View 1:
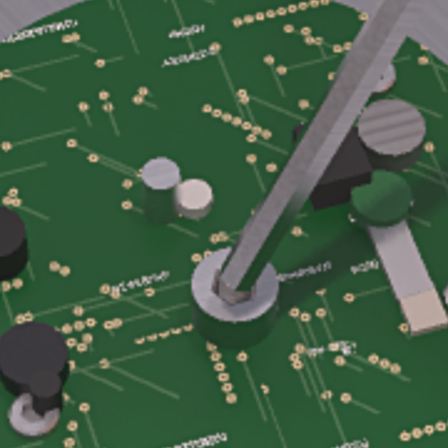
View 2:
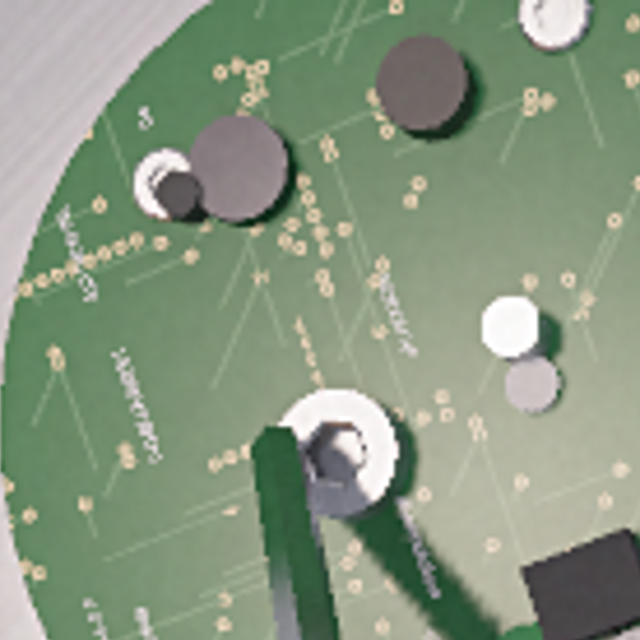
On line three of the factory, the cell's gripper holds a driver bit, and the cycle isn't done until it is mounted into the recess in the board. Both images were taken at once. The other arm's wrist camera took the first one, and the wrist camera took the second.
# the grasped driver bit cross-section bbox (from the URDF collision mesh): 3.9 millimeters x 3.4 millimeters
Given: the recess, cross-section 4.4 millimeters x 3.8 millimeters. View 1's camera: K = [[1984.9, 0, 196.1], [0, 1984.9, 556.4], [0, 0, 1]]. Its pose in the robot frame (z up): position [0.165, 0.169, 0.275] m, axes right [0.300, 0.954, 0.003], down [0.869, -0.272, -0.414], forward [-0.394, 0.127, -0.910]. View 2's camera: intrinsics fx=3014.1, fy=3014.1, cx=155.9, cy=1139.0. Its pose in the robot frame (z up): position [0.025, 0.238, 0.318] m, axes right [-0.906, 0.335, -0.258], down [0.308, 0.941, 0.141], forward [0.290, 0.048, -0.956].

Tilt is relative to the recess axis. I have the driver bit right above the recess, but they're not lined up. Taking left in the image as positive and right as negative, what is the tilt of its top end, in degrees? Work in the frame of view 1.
-23°
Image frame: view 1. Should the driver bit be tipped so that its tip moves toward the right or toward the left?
Its tip should move toward the right.
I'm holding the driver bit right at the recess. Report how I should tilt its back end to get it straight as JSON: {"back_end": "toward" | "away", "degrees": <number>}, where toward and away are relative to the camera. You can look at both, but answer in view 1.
{"back_end": "toward", "degrees": 16}
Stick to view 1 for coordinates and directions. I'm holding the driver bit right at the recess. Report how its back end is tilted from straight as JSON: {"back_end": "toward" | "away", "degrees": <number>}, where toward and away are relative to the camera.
{"back_end": "away", "degrees": 16}
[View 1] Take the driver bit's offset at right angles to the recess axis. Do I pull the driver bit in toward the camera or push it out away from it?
Push it out away from the camera, 2.9 mm.
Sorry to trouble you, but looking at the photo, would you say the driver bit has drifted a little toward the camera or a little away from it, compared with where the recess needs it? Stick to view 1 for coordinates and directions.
toward
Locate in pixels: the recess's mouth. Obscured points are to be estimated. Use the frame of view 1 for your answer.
(235, 284)
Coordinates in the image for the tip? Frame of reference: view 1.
(235, 279)
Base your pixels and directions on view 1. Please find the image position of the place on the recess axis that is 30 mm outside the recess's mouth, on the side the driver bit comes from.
(242, 102)
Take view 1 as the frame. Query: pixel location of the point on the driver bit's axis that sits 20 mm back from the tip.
(323, 132)
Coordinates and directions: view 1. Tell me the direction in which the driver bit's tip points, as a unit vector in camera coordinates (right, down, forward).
[-0.40, 0.58, 0.71]
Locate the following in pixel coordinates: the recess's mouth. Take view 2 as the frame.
(334, 453)
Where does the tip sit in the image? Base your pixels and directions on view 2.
(277, 448)
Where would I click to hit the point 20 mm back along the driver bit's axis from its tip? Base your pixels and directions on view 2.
(294, 546)
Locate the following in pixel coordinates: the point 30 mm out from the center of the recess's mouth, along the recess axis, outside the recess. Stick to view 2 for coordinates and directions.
(236, 416)
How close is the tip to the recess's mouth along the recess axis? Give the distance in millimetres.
5.5 mm
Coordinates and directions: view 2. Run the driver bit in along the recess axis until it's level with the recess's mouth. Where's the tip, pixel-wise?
(294, 454)
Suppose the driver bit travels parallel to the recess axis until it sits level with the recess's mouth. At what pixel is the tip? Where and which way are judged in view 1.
(234, 308)
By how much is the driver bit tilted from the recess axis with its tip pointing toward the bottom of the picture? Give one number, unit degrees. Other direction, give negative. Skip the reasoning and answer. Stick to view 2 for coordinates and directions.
-22
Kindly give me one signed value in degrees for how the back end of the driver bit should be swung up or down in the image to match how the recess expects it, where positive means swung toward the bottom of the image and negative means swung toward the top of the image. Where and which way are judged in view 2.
-22°
